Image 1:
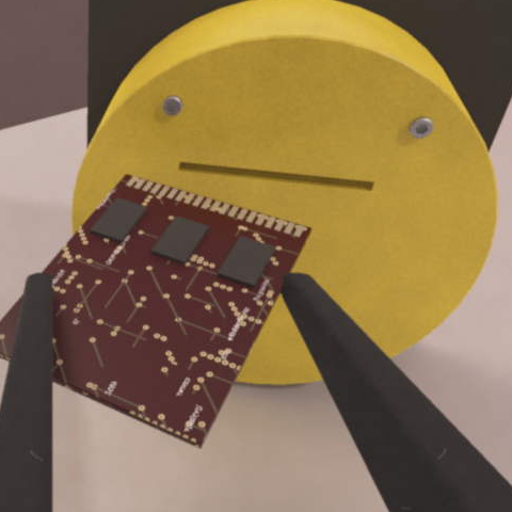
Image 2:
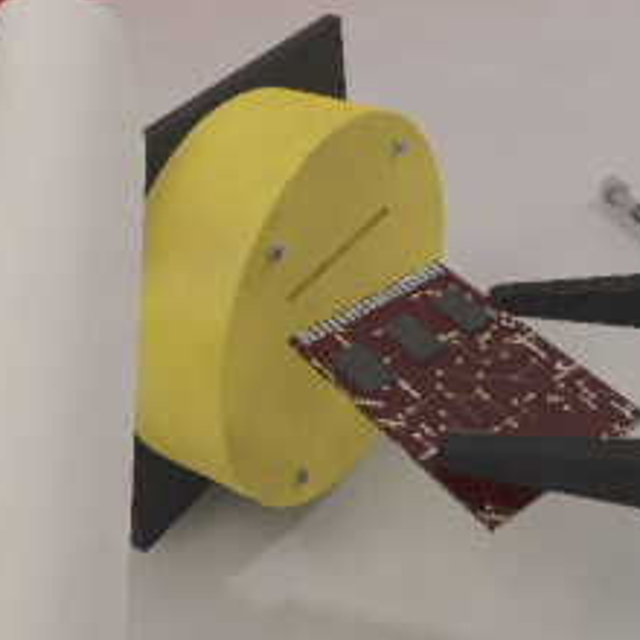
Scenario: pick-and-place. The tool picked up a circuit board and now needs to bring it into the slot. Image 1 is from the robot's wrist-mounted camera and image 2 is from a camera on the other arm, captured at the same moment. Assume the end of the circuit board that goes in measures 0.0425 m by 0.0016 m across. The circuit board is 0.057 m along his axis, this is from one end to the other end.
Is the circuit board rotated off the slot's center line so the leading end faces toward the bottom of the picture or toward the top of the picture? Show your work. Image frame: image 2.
Leading end at (364, 299)
30 mm back along its center line: (465, 381)
If it were straight, that would be at (492, 341)
The difference has a component of 46.1 px toward the bottom of the picture
At about 5.03 px/mm, that's 46.1 / 5.03 = 9.2 mm
Its rear end leans asin(9.2 / 30) = 18° that way, so its leading end points toward the top of the picture
Answer: Up

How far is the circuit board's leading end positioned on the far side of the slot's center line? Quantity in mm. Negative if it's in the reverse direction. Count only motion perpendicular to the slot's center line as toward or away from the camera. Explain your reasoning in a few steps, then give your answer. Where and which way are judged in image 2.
Image 2: leading end at (364, 299), slot at (340, 252)
Image 1: leading end at (213, 201), slot at (273, 176)
Let g be the gap along the axis, d the offset away from image 2's camera, and s the offset downward in image 2
s ≈ 8.4 mm
In image 2 it looks 7.9 mm out along the axis: 0.88 g + 0.48 d - 0.01 s = 7.9
In image 1 it looks -12.4 mm across the axis (right is positive): 0.64 d - 0.77 s = -12.4
Solving: g = 14.1 mm, d = -9.3 mm
Answer: -9.3

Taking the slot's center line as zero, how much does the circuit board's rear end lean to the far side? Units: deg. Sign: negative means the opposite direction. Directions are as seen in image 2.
-8
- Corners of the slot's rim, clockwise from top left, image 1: (179, 161), (374, 182), (371, 191), (178, 170)
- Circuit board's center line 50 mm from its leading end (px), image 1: (103, 362)
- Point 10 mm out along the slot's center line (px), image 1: (273, 197)
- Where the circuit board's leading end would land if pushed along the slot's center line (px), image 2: (310, 282)
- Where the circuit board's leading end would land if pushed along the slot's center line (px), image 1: (217, 171)
